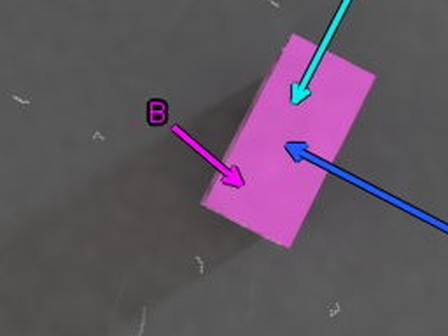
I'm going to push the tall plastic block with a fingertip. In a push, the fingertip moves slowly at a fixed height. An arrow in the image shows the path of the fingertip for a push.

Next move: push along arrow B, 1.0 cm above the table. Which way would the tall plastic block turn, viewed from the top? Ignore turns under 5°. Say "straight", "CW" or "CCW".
CCW
